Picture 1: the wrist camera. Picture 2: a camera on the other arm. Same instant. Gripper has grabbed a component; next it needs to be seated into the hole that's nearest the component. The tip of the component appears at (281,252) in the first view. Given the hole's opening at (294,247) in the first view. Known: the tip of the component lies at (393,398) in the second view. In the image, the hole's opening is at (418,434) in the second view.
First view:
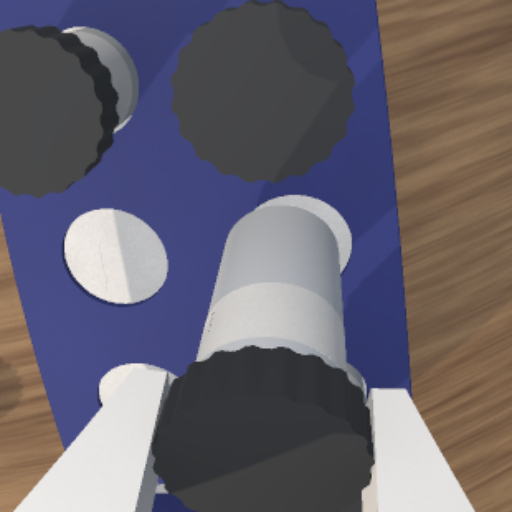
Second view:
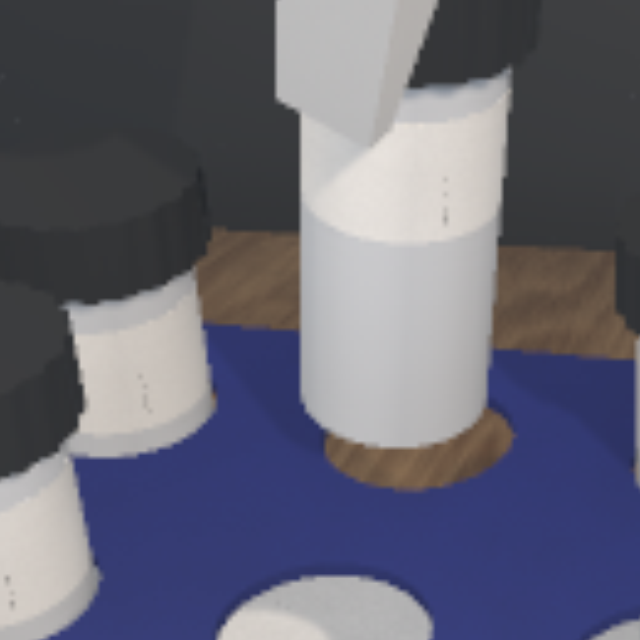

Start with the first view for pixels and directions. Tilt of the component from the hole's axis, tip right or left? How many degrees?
0°
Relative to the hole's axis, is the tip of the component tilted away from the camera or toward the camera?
Toward
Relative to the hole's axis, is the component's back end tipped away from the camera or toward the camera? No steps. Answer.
Away
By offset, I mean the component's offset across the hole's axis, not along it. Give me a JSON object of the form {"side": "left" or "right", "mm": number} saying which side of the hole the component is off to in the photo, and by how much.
{"side": "left", "mm": 2.9}
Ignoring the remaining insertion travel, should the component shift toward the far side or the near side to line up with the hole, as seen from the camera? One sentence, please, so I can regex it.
It should shift toward the far side.
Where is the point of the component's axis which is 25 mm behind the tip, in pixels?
(276,315)
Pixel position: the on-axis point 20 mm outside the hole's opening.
(293,284)
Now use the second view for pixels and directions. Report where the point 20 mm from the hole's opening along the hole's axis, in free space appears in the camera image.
(408,310)
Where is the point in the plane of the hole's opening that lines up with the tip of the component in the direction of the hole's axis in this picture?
(397,442)
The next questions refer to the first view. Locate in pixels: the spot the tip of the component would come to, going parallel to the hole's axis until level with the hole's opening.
(282,240)
